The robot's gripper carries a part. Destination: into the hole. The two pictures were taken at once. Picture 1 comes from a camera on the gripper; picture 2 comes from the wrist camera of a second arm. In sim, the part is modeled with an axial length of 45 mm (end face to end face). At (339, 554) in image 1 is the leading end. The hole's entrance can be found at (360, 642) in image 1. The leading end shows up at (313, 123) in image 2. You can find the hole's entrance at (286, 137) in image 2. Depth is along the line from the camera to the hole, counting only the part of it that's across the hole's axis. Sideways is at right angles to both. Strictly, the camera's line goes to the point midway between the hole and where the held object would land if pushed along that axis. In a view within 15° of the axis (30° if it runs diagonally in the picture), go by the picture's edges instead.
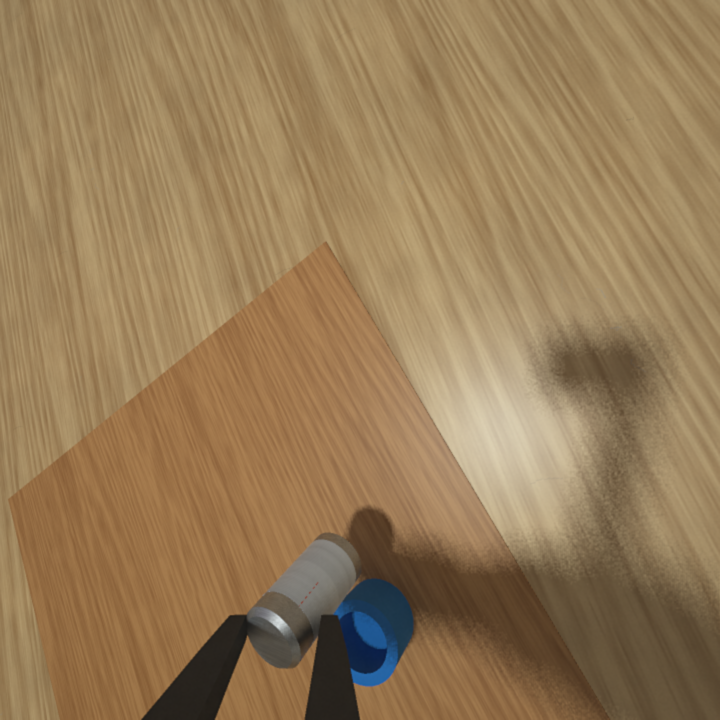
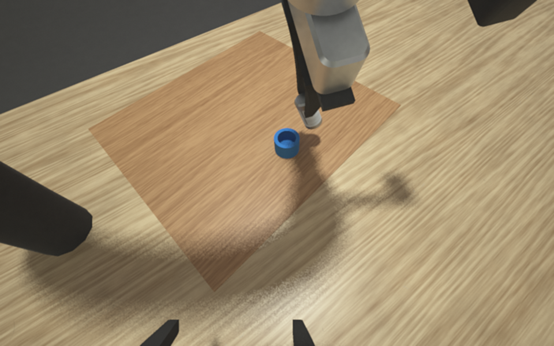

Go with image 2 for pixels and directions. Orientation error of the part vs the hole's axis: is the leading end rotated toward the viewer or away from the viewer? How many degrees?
0°

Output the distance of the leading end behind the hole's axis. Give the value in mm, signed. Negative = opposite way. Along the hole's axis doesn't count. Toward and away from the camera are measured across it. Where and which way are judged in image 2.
17.9

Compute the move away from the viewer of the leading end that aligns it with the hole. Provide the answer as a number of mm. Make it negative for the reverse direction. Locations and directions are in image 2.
-17.9

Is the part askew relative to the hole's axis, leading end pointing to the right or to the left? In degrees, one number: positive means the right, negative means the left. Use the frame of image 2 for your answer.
21

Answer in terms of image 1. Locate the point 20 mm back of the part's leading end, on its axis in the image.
(312, 588)

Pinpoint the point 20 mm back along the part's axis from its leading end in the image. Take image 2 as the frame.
(309, 112)

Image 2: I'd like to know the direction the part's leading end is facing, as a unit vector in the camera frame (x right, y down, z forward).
[0.40, 0.51, 0.76]

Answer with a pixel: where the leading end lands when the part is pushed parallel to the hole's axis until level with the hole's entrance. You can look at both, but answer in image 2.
(313, 128)

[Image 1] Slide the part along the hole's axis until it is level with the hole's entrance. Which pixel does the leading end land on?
(349, 546)

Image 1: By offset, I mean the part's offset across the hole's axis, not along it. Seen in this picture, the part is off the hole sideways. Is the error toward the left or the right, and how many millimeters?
Toward the left, 30.3 mm

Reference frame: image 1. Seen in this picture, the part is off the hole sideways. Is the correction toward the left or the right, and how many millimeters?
Toward the right, 30.3 mm
